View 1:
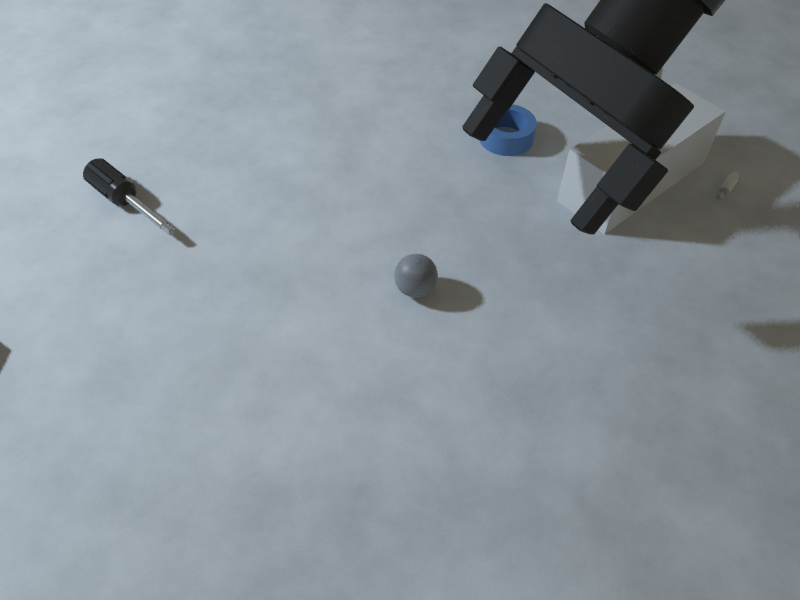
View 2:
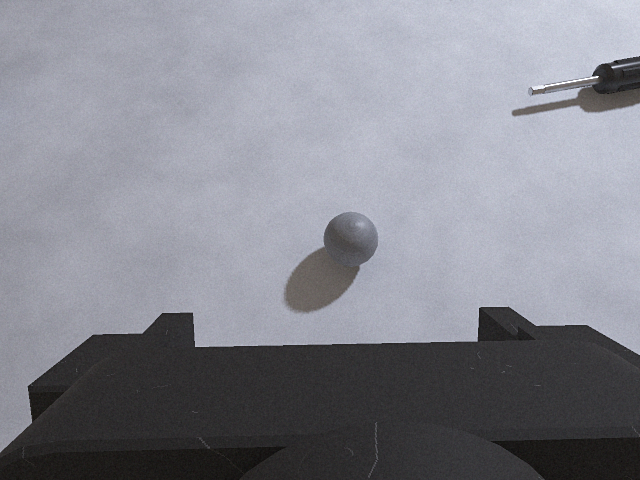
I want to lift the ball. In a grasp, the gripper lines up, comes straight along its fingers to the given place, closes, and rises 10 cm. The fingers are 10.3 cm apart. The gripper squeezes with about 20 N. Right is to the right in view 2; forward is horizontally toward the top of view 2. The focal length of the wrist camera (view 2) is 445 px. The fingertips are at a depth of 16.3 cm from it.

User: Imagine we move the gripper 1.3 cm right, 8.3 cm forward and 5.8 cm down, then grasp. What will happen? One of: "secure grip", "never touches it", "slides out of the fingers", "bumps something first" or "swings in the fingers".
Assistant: secure grip

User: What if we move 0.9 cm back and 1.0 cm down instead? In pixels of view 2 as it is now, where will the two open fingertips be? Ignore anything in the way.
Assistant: (198, 367) and (471, 361)
